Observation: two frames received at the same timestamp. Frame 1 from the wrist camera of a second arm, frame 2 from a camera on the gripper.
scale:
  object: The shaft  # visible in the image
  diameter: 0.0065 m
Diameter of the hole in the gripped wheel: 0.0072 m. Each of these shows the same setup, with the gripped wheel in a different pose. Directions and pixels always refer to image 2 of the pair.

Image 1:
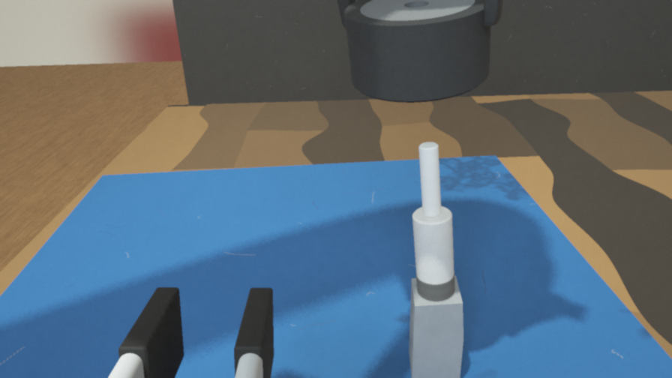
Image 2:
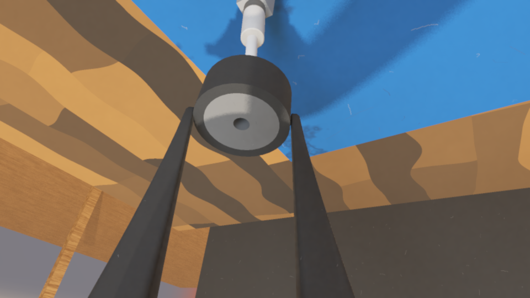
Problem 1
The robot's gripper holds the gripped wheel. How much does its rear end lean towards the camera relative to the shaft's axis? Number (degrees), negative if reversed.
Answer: +5
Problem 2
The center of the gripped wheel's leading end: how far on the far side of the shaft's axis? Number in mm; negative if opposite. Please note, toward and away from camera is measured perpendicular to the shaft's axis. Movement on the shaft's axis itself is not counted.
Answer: -4
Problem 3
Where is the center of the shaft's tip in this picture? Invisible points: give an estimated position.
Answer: [250, 67]
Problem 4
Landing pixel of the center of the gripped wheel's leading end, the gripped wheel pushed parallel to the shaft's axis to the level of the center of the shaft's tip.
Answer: [250, 61]

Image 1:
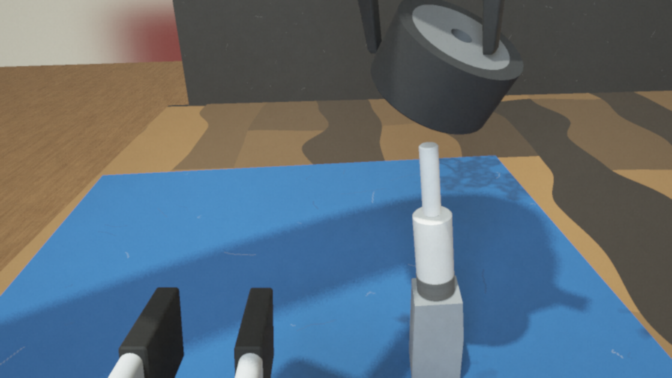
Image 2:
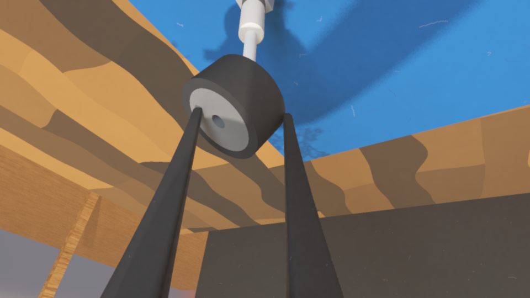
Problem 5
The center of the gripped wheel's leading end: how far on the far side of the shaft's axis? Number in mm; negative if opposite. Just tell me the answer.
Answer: +4
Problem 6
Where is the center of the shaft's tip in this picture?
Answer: [248, 65]
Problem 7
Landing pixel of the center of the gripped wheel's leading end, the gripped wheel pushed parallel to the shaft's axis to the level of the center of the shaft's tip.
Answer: [250, 71]

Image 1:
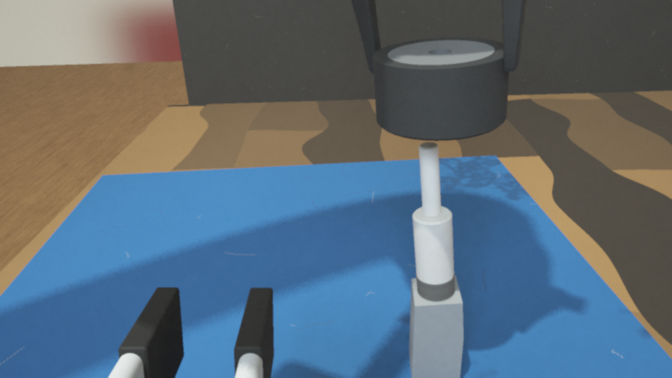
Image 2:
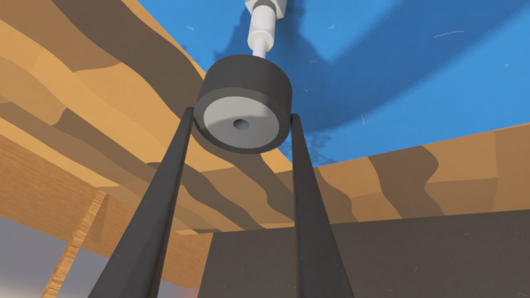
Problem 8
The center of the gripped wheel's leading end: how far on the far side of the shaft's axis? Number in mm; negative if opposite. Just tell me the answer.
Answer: +3
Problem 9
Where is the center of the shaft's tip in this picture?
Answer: [256, 74]
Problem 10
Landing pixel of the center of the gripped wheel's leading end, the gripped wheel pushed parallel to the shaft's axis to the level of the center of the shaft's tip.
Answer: [250, 78]

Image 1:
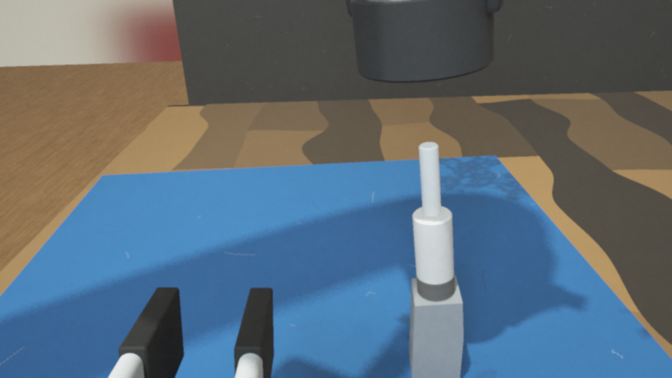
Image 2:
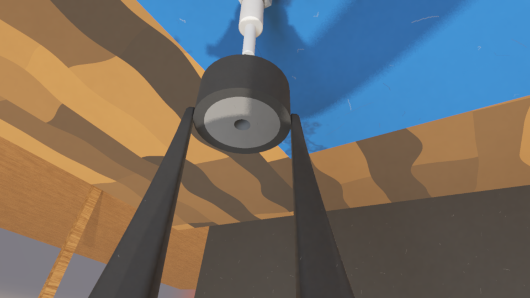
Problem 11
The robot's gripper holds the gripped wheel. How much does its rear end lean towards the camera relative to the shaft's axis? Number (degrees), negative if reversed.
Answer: 0
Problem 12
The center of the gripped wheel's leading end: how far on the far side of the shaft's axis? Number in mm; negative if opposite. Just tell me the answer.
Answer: 0
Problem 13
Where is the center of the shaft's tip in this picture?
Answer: [248, 56]
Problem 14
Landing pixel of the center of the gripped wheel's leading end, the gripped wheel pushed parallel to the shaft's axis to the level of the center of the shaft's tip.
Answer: [248, 56]
